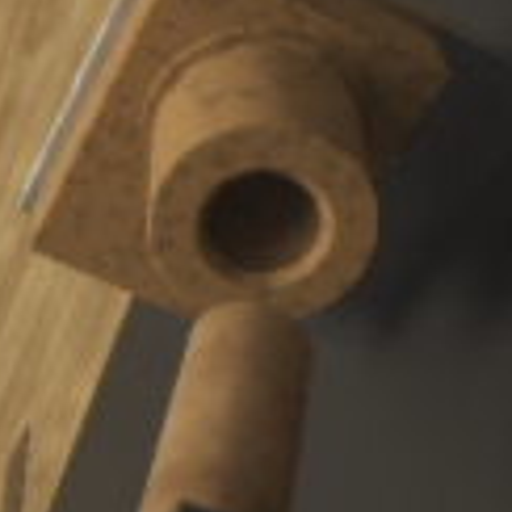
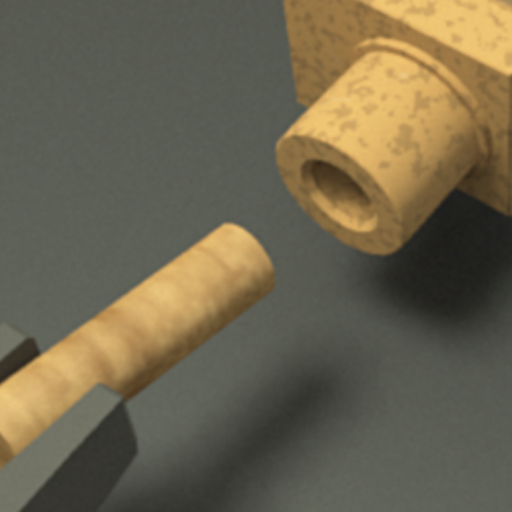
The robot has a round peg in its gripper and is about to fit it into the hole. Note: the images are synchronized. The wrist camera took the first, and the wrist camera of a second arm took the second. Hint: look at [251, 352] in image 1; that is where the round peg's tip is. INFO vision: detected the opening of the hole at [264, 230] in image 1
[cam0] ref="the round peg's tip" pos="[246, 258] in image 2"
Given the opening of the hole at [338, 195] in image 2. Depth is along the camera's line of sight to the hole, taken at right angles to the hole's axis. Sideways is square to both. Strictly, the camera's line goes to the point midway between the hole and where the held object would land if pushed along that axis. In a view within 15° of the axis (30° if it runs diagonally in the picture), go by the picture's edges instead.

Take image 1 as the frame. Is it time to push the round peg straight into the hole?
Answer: No. Swing the round peg's tail end 10° right, pivoting on its tip. Move the round peg 2.8 mm right and 4.5 mm toward the camera. Then guide it straight in.
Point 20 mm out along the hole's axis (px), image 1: [271, 313]
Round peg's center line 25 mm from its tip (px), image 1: [219, 495]
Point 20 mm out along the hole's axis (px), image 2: [273, 265]
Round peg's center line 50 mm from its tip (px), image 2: [32, 417]
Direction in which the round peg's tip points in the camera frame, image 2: [0.64, -0.48, 0.61]
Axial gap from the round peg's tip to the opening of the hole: 21.6 mm
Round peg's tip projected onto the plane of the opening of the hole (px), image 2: [317, 184]
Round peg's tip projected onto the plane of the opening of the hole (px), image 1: [245, 260]
